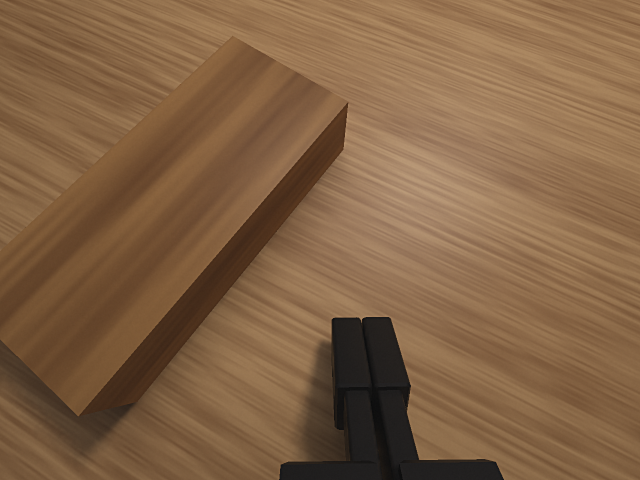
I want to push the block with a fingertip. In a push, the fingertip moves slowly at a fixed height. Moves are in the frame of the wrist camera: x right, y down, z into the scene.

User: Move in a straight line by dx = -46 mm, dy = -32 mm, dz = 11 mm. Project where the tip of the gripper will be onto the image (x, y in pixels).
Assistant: [200, 218]

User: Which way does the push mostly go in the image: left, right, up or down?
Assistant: left

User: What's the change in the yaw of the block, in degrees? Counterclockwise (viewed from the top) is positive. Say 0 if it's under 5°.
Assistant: 0
